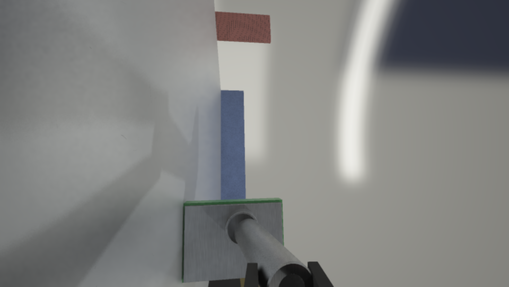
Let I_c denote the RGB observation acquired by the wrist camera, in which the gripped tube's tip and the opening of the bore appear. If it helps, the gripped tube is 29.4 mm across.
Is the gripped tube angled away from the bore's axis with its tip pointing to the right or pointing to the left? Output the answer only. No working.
left

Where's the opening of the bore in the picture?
[242, 229]

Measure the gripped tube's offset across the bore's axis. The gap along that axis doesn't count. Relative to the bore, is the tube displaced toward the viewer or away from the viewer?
Away from the viewer

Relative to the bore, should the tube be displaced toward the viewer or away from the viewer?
Toward the viewer

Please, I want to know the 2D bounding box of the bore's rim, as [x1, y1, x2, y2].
[227, 213, 257, 244]

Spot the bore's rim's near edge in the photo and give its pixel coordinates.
[238, 214]

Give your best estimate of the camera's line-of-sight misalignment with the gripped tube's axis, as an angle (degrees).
20.4°

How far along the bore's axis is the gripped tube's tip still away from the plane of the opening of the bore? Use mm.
Can't tell exactly at this size: probably 0 to 13 mm. A closer look would settle it.

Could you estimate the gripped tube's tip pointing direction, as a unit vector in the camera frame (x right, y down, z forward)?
[-0.24, 0.12, 0.96]

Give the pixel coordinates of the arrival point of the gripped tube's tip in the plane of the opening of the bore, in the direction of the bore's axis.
[247, 230]

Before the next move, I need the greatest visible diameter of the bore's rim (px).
31 px

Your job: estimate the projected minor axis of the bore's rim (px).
29 px

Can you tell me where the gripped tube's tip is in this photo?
[248, 233]

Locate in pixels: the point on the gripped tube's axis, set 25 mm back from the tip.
[254, 240]

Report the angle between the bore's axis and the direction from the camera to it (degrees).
15.7°

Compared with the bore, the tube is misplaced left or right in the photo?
Right

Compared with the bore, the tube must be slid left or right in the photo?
Left
